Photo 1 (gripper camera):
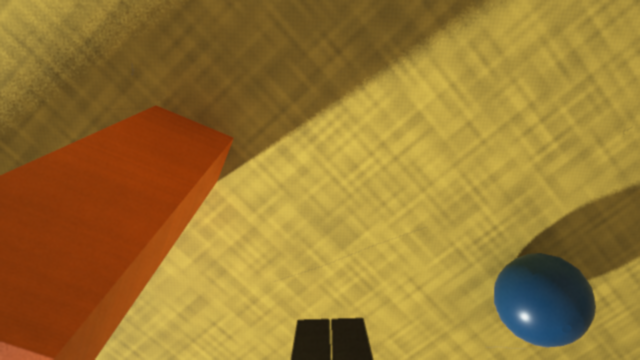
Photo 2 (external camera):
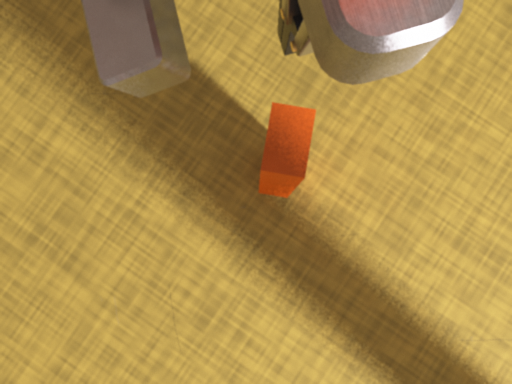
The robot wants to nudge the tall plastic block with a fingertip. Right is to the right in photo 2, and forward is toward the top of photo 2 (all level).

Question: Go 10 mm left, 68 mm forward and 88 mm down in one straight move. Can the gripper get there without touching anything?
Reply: Yes.
